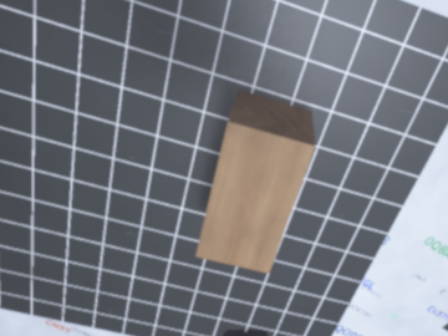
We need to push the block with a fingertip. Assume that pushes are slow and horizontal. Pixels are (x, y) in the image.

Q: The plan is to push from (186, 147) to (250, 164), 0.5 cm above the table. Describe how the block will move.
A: It slides along with almost no turn.
